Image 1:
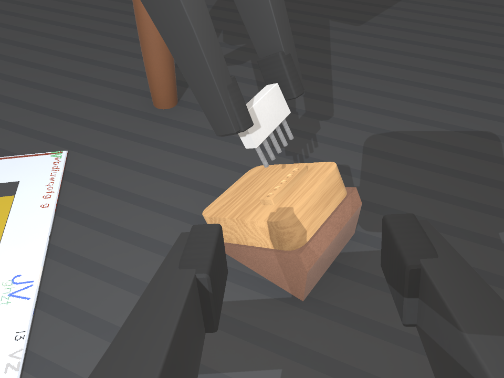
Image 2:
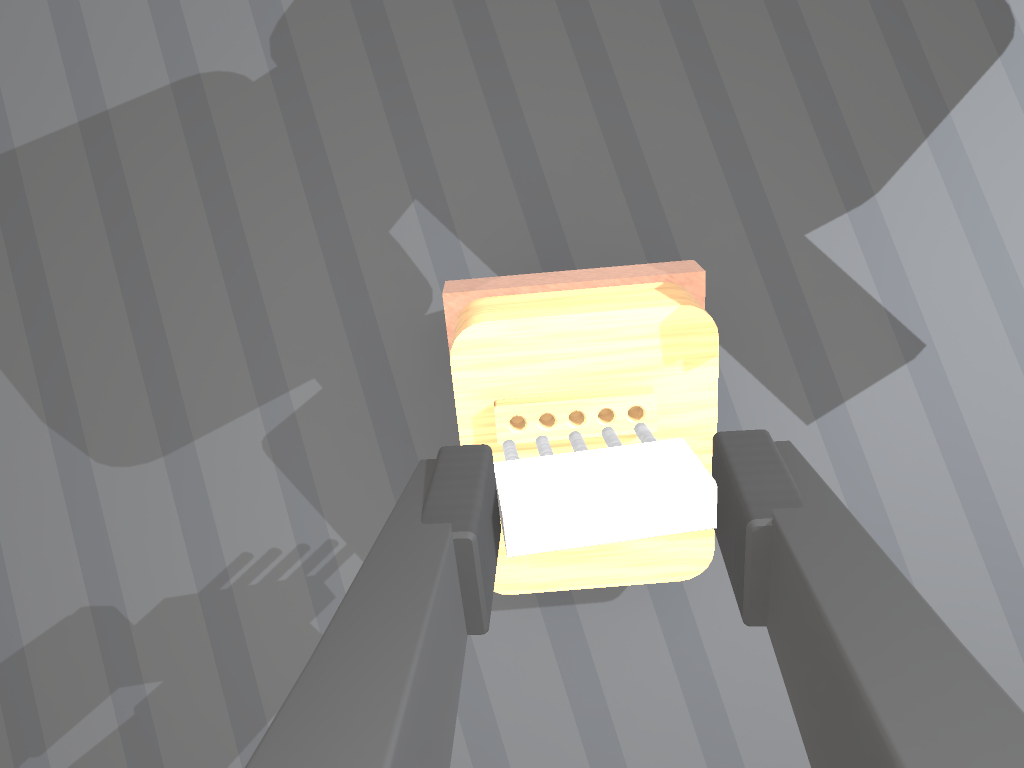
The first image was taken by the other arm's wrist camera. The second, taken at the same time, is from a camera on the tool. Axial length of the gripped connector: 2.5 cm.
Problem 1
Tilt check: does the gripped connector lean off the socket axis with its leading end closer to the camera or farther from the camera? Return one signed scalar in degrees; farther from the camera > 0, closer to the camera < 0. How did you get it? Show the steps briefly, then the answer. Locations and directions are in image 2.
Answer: If it were straight, the gripped connector would be seen about 27° from end-on
It's seen about 26° from end-on
Its back end leans 27 - 26 = 1° closer to the camera, so its leading end points farther from the camera
Final answer: 1
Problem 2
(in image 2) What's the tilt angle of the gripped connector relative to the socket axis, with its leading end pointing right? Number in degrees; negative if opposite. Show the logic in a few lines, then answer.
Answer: Leading end at [575, 436]
20 mm back along its center line: [603, 500]
If it were straight, that would be at [590, 506]
The difference has a component of 14.3 px right
At about 7.85 px/mm, that's 14.3 / 7.85 = 1.8 mm
Its back end leans asin(1.8 / 20) = 5° that way, so its leading end points left
Final answer: -5
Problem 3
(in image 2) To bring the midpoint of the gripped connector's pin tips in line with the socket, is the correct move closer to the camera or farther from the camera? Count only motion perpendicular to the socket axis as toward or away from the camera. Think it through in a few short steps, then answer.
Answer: Image 2: leading end at [575, 436], socket at [576, 419]
Image 1: leading end at [279, 152], socket at [283, 181]
Let g be the gap along the axis, d the offset away from image 2's camera, and s the offset to the right in image 2
s ≈ -0.9 mm
In image 2 it looks 2.6 mm out along the axis: 0.43 g + 0.9 d + 0.01 s = 2.6
In image 1 it looks 12.3 mm out along the axis: 0.92 g + 0.25 d - 0.32 s = 12.3
Solving: g = 14.1 mm, d = -3.8 mm
Final answer: farther
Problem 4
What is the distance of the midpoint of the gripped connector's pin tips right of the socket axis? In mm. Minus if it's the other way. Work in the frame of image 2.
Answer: -0.9
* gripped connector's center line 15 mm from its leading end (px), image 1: [265, 122]
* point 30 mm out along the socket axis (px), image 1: [256, 121]
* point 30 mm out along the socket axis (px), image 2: [598, 513]
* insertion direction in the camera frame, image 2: [-0.02, -0.38, 0.92]
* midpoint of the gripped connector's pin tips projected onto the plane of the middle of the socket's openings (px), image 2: [566, 399]
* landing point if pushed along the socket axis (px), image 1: [291, 180]
